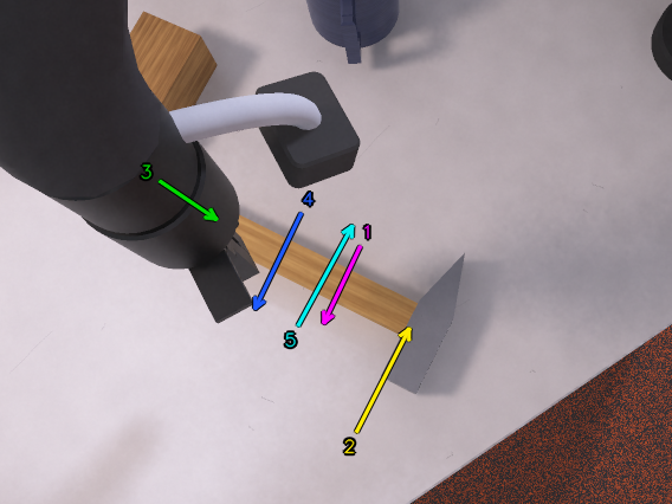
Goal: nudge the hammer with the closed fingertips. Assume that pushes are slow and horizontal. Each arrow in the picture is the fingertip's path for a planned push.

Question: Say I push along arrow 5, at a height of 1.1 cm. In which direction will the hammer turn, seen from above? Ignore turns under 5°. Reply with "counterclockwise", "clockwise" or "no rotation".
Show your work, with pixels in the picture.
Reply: The push goes from [298, 325] to [352, 226].
In the picture, it goes mostly up.
The center of mass is at [411, 325].
The push's line passes left of the center of mass.
Pushing up, left of the center of mass, turns it clockwise.
Answer: clockwise
